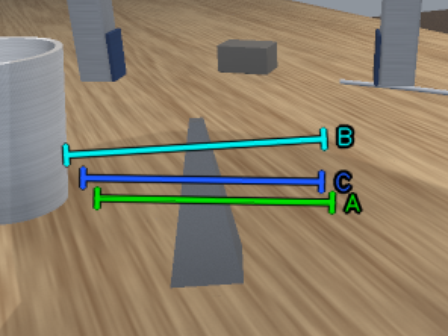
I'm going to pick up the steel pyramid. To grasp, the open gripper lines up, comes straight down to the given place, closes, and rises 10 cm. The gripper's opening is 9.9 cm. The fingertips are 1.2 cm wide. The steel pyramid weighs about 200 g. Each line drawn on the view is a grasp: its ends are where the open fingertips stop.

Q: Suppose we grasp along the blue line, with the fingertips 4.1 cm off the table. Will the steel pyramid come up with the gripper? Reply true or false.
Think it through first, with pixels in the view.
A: Open fingertips: (83, 177) and (321, 181)
Way in: clear.
The fingers overlap it by 2.6 cm from their tips.
Width at the pads: 1.6 cm
Once gripped, the pads press on it about 10° from head-on.
Weight: about 200 g
Center of mass: (204, 225), 0.1 cm horizontally from the middle of where it's gripped
The pads can hold that.
Answer: true
